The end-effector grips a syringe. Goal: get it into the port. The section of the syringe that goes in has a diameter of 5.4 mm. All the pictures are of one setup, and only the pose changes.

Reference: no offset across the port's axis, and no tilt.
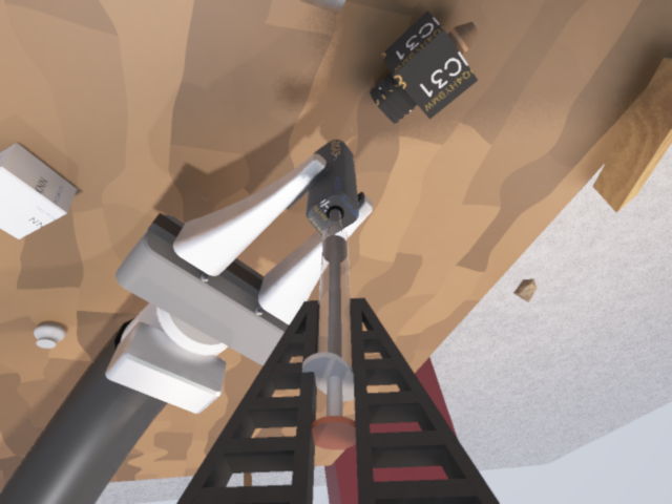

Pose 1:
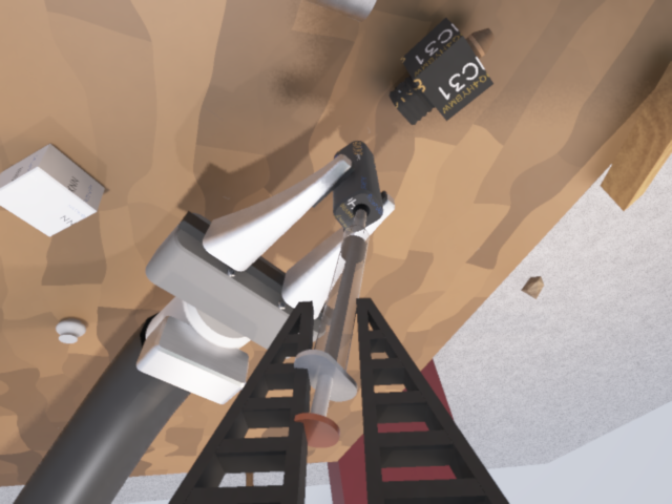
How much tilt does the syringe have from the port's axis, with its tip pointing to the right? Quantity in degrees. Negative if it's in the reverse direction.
9

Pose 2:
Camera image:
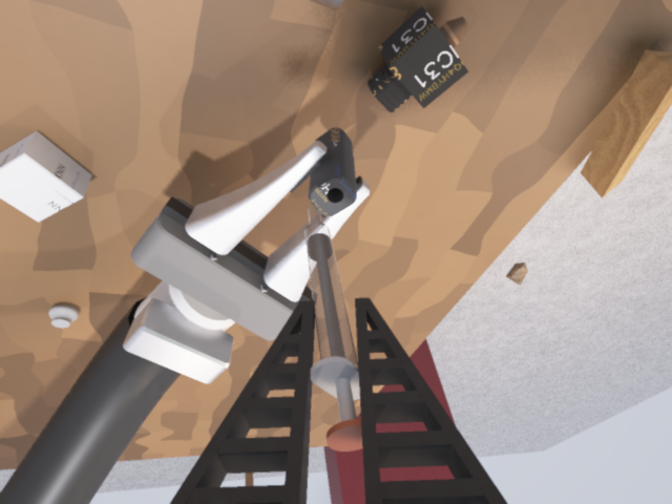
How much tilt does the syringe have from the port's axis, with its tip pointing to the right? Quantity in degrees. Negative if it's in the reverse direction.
-8

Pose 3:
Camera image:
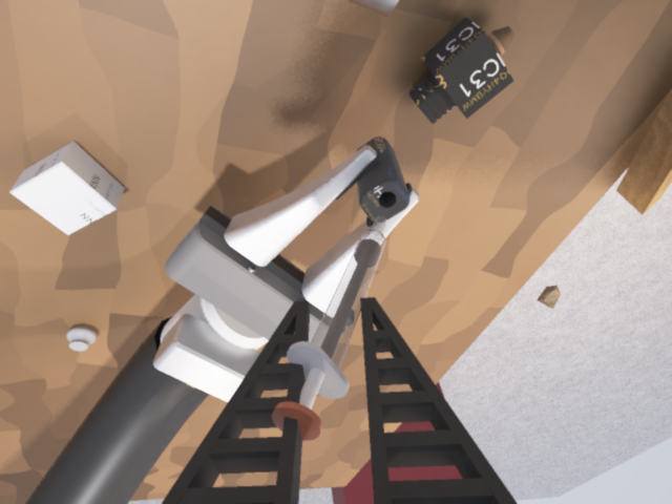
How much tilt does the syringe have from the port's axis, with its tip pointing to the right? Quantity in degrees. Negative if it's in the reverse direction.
16

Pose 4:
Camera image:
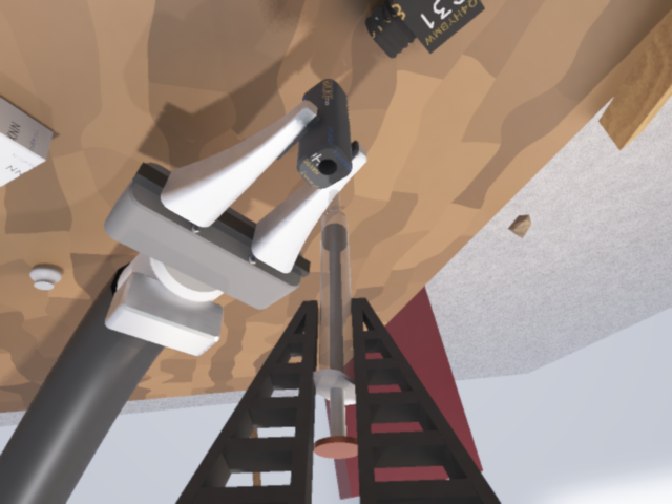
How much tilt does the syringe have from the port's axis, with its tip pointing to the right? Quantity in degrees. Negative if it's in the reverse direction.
0

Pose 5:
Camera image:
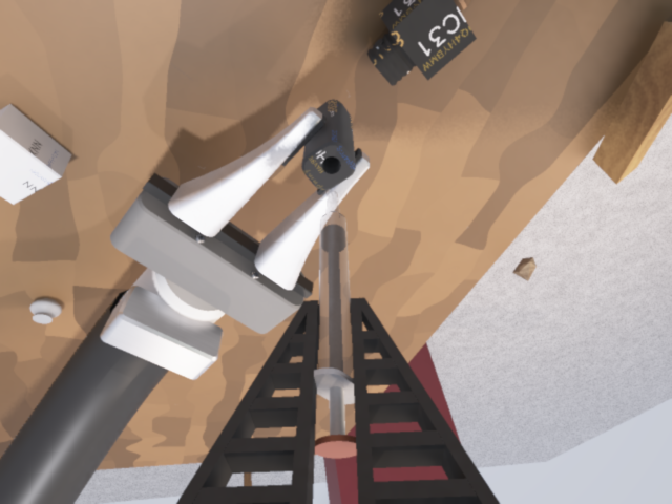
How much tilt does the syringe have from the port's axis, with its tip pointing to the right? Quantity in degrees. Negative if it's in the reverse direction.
-1

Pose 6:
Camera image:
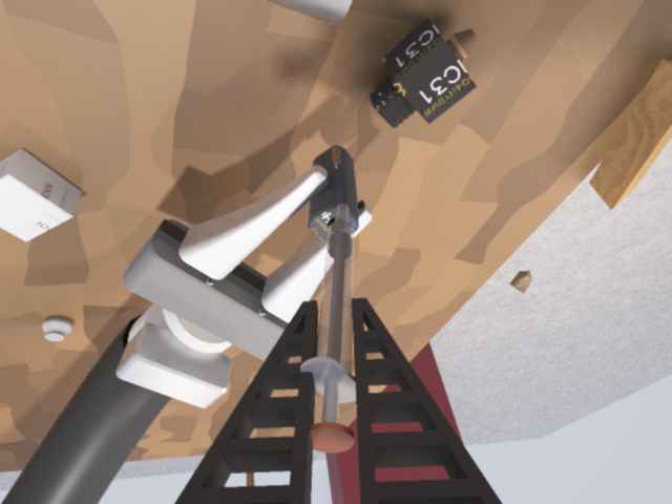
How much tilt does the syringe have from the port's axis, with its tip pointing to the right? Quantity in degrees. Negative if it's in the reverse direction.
3
